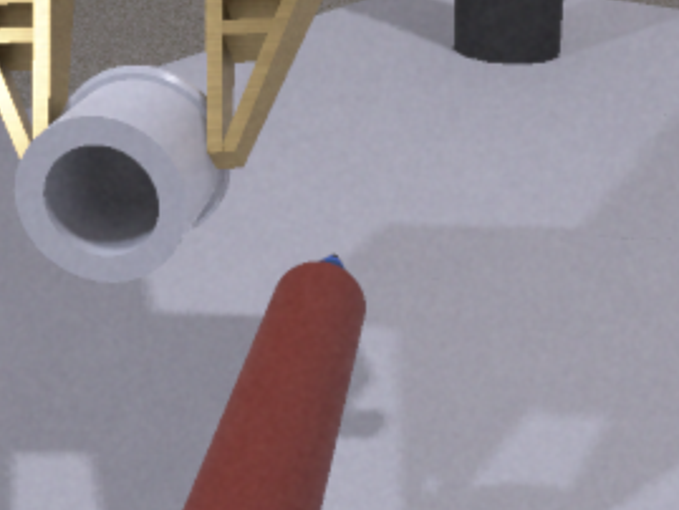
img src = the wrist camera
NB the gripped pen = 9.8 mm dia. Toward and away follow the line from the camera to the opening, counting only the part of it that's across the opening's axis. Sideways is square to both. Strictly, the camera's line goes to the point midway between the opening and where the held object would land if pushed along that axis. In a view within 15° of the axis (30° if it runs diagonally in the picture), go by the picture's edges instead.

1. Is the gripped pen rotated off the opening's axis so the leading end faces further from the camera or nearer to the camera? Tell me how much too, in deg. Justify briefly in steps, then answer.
Leading end at [334, 257]
50 mm back along its center line: [270, 458]
If it were straight, that would be at [270, 458]
The difference has a component of 0.0 px nearer to the camera
At about 11.05 px/mm, that's 0.0 / 11.05 = 0.0 mm
Its tail end leans asin(0.0 / 50) = 0° that way
Final answer: 0°
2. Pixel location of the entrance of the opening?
[101, 201]
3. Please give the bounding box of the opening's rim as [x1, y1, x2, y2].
[43, 145, 159, 255]
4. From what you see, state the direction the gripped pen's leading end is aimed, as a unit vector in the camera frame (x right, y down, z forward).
[-0.01, -0.43, 0.90]
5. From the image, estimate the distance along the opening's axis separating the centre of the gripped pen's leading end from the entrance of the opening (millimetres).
11.5
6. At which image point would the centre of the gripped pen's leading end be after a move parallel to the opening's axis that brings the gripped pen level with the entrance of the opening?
[344, 227]
